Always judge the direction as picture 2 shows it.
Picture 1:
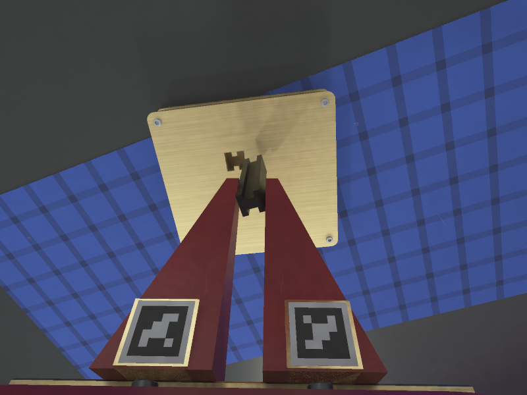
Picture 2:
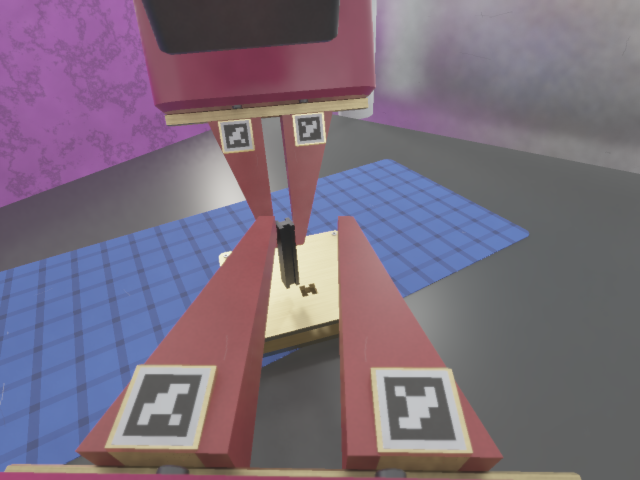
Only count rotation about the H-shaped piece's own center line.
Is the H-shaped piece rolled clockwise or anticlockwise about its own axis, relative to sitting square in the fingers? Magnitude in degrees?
anticlockwise, 16°

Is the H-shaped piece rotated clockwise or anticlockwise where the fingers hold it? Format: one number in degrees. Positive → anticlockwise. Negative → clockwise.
+16
